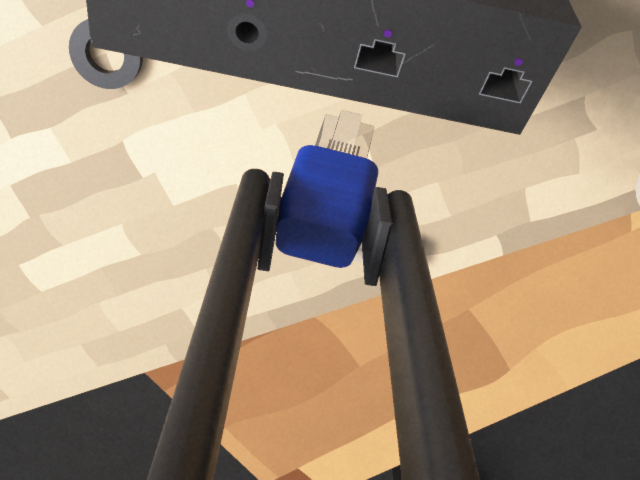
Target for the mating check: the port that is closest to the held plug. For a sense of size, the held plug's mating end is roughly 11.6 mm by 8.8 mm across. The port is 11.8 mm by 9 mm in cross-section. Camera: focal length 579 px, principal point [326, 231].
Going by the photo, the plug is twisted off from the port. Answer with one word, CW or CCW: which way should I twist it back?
CW

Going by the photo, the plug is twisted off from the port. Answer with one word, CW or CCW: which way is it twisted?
CCW

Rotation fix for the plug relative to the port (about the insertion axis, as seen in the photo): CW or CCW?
CW

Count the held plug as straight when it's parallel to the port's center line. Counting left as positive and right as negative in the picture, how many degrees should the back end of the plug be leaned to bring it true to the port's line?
-8°

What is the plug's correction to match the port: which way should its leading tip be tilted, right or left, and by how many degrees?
Left, 8 degrees

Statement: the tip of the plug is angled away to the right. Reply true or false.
true

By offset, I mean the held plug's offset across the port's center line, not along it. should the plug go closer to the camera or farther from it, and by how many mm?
farther from the camera, 1.7 mm

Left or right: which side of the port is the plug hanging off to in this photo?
left

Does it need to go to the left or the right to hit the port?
right
